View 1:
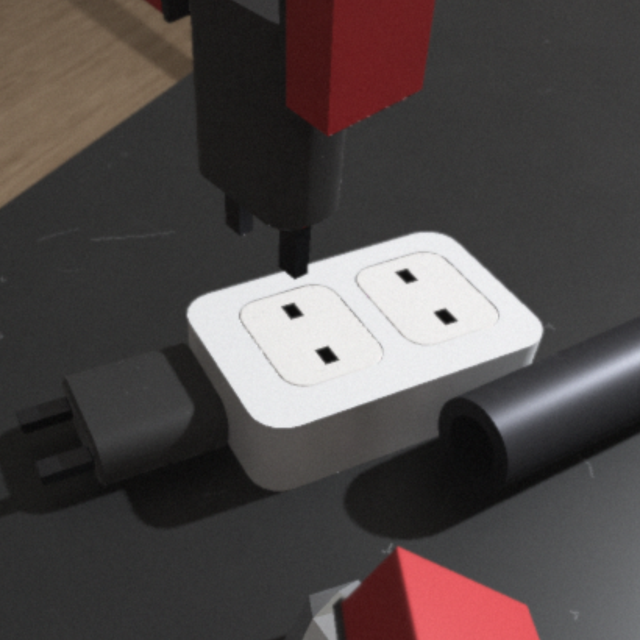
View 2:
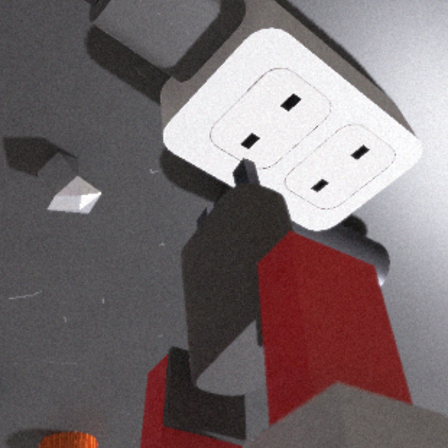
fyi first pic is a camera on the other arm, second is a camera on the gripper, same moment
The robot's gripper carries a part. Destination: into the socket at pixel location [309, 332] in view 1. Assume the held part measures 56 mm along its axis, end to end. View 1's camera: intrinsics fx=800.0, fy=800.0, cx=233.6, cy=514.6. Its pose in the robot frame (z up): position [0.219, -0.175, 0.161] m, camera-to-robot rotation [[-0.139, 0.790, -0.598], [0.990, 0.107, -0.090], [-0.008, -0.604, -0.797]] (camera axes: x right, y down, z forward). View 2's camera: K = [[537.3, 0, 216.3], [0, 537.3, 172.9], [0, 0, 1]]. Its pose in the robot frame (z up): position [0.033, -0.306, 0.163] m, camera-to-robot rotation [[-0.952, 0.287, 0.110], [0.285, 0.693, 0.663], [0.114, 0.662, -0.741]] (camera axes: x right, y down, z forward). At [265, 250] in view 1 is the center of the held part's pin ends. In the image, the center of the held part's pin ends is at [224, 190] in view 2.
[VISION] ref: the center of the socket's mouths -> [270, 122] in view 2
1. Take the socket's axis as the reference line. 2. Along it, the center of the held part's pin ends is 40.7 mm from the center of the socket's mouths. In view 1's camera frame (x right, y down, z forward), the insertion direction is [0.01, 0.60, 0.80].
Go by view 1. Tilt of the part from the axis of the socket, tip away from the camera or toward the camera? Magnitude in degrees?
0°
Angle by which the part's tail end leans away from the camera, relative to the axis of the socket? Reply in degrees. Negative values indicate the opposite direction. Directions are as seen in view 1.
0
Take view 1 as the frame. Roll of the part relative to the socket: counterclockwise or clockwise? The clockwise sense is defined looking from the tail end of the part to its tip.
Counterclockwise
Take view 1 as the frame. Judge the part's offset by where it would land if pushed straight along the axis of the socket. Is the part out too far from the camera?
No
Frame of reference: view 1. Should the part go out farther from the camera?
Yes
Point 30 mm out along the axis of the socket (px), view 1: [316, 244]
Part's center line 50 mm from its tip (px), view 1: [269, 25]
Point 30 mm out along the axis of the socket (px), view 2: [286, 175]
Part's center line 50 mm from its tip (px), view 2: [251, 334]
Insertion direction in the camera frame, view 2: [-0.11, -0.66, 0.74]
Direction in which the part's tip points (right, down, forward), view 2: [-0.12, -0.65, 0.75]
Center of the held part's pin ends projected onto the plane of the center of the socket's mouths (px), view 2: [210, 113]
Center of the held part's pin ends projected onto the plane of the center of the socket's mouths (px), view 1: [261, 374]
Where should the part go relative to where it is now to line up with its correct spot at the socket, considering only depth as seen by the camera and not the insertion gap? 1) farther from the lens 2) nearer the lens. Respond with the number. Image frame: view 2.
1
